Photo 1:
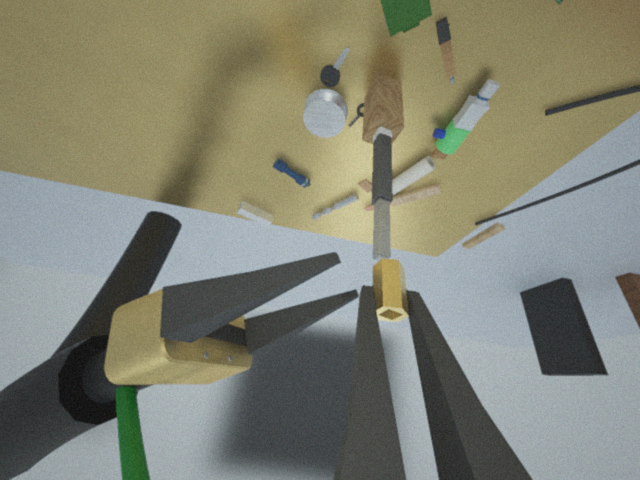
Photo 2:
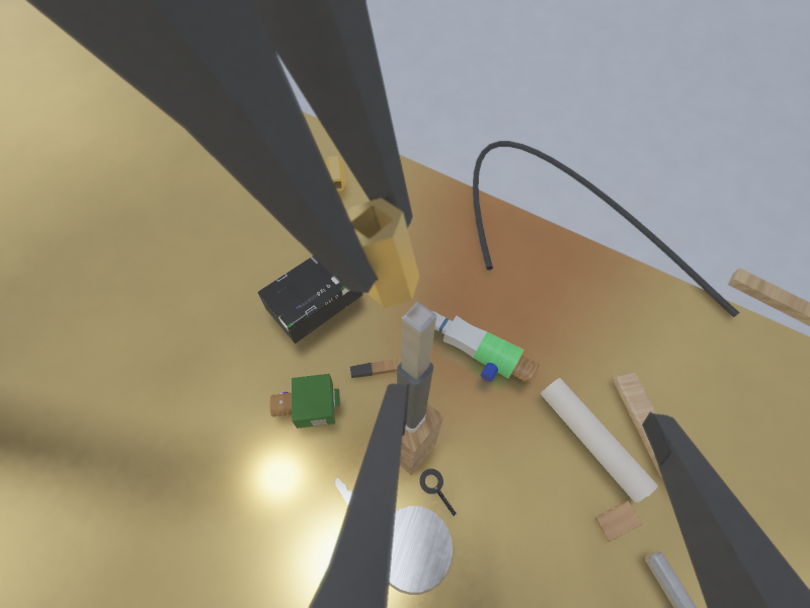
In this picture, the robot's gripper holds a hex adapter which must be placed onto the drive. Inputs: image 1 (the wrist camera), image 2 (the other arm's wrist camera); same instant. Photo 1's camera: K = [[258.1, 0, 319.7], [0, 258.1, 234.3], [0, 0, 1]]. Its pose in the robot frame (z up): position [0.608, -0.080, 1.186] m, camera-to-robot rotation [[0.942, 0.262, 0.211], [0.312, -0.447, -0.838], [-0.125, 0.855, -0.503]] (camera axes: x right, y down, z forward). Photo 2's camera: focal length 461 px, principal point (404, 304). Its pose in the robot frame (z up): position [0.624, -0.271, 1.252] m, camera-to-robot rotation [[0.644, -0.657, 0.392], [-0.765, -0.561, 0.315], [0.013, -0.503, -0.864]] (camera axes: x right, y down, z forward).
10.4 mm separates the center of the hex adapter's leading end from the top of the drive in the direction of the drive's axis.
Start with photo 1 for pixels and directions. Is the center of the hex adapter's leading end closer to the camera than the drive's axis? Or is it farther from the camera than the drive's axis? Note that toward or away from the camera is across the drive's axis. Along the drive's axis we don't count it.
closer
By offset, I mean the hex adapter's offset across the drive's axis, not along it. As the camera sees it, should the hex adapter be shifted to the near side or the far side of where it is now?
the far side
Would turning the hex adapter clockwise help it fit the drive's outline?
No.
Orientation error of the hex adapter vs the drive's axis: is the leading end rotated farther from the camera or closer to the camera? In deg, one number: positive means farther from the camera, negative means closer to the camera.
11.6
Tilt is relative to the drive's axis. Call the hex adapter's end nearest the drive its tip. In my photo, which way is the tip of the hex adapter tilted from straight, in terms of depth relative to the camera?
Away from the camera
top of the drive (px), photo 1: (381, 259)
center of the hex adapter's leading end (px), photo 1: (388, 266)
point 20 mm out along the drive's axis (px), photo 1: (381, 286)
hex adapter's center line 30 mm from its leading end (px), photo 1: (390, 310)
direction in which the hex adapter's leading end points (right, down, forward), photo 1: [0.14, -0.73, 0.66]
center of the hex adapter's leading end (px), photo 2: (393, 285)
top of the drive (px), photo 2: (419, 314)
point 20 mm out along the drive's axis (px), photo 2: (422, 285)
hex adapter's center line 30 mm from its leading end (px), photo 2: (372, 227)
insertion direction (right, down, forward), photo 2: [-0.01, 0.50, 0.86]
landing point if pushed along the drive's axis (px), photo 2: (393, 300)
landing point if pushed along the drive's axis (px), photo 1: (388, 252)
